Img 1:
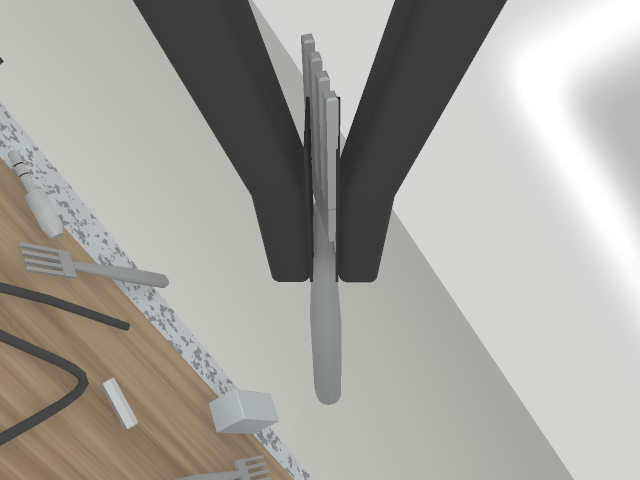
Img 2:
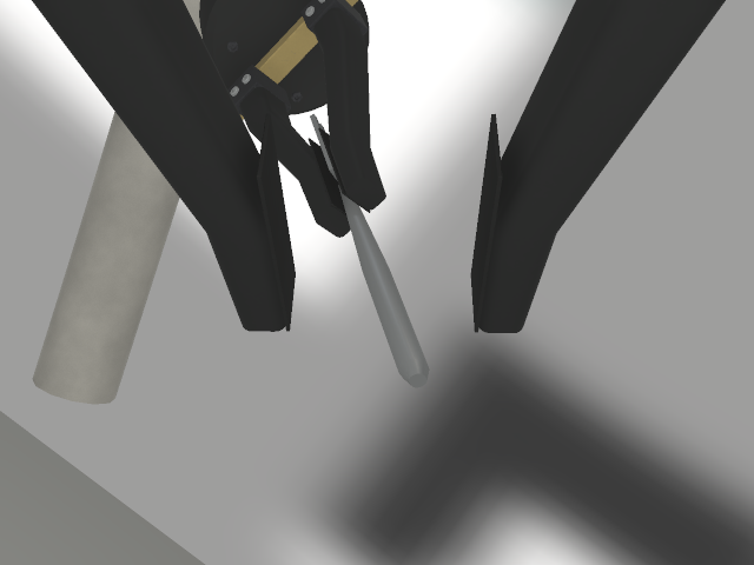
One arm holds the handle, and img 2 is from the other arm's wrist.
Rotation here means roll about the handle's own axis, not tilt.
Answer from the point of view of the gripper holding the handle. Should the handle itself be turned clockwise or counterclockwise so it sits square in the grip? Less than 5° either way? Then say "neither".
Clockwise
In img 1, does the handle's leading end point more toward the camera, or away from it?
Away
